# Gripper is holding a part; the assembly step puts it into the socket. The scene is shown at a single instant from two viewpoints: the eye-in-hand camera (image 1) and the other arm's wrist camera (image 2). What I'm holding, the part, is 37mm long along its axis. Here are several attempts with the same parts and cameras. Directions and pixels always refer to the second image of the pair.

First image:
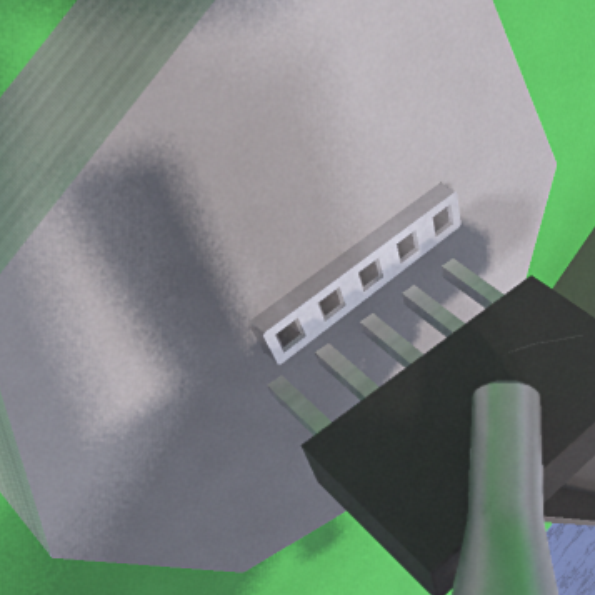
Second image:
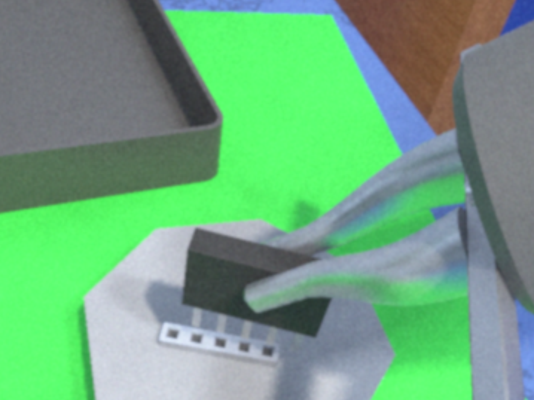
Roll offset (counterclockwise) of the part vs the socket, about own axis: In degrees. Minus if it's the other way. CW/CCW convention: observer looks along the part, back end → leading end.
-3
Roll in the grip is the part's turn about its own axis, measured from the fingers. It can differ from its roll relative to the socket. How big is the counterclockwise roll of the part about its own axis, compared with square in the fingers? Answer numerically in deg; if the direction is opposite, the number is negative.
0
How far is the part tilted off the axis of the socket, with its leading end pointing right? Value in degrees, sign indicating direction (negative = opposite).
-2

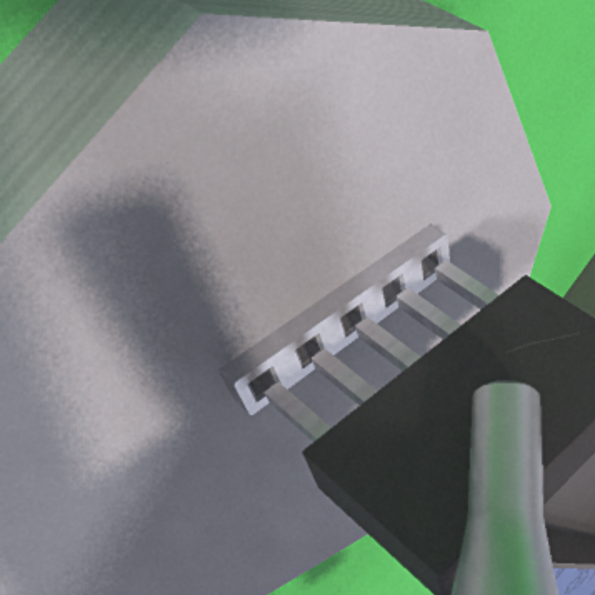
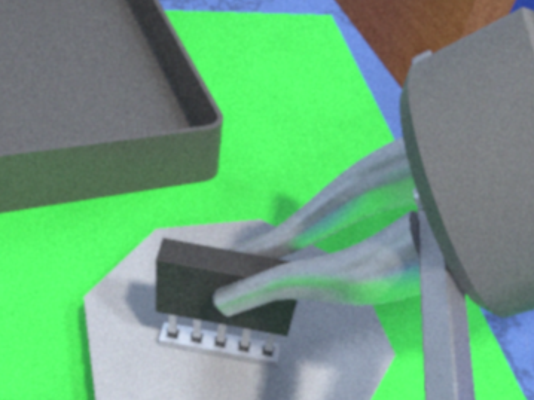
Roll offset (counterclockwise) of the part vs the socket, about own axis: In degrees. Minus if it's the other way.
0
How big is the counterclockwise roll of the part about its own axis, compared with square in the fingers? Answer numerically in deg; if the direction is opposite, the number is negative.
0
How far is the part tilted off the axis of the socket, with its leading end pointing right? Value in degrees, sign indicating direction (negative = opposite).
0

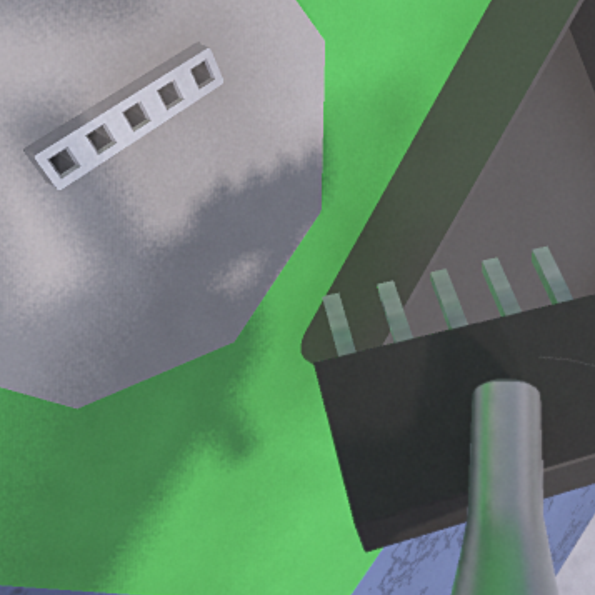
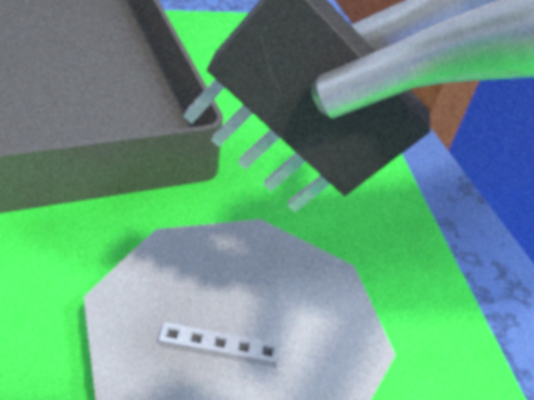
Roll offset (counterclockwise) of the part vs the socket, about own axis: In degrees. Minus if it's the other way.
-4
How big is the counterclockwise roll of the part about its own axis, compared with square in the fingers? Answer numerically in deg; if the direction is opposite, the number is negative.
-1
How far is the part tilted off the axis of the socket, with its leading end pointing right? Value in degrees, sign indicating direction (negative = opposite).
-34

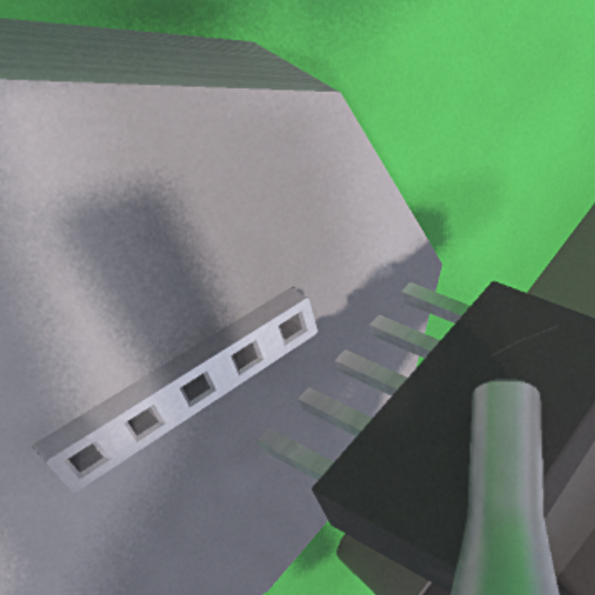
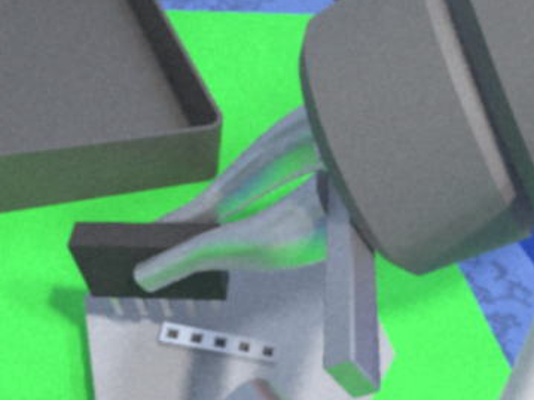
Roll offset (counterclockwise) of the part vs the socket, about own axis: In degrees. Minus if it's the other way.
3
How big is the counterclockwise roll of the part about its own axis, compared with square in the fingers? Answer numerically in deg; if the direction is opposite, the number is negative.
0
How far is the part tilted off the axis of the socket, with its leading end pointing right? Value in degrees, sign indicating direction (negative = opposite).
11
